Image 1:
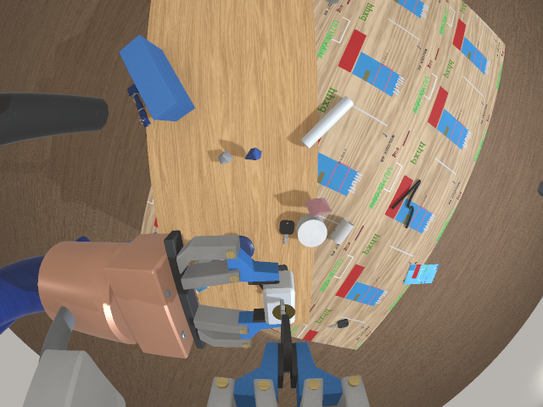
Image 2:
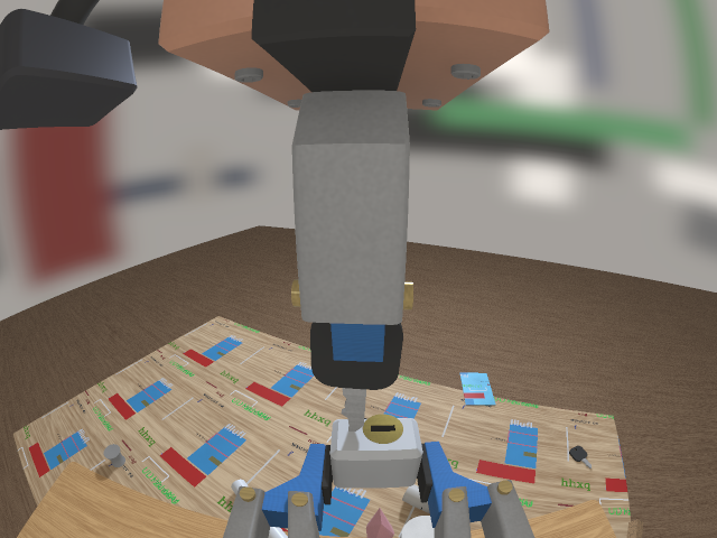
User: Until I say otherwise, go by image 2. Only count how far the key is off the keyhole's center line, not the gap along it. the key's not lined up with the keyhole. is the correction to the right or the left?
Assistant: to the right
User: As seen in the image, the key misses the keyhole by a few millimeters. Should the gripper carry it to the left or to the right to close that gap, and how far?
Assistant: To the right, 9.8 mm
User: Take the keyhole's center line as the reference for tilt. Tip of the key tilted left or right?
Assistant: Left
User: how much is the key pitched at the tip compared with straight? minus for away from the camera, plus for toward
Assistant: +2°
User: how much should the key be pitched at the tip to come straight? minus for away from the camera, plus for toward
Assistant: -2°
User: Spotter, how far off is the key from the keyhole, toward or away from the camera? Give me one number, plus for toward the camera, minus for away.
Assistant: +1.2 mm
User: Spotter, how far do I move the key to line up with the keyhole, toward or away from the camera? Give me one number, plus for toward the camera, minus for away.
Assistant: -1.2 mm
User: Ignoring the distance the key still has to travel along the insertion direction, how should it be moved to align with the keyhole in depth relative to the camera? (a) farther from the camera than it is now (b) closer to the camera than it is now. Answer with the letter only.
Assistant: a
